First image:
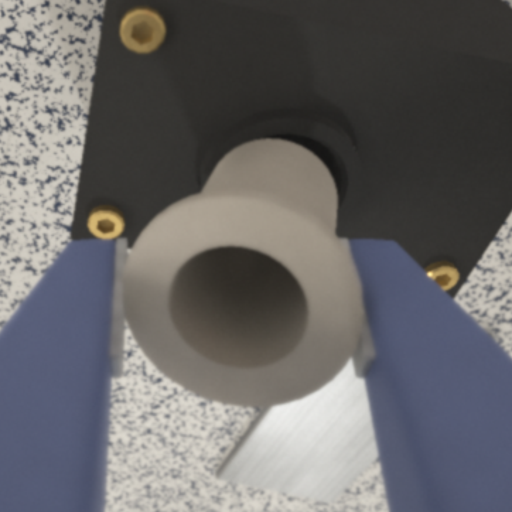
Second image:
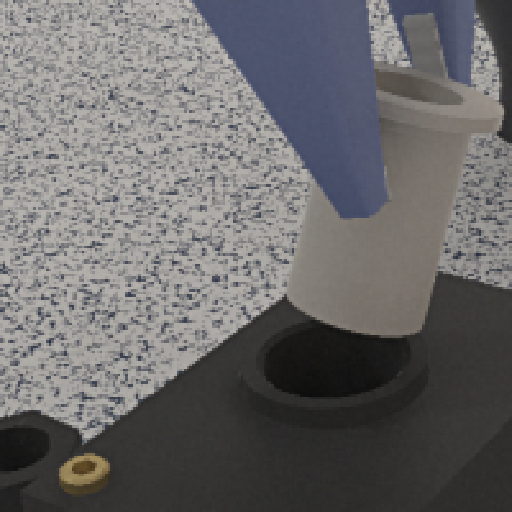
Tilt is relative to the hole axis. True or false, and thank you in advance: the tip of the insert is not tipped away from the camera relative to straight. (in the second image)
True
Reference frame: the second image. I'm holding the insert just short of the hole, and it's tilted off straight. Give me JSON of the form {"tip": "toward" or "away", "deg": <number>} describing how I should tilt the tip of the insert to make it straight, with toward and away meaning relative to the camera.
{"tip": "away", "deg": 9}
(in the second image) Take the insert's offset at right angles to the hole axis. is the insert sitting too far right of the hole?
yes
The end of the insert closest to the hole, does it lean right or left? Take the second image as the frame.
It leans left.
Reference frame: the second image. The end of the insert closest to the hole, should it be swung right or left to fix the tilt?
It should be swung right.
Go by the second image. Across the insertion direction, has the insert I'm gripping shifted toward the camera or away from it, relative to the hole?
It has shifted away from the camera.
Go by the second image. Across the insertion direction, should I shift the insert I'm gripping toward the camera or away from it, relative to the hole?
I should shift it toward the camera.
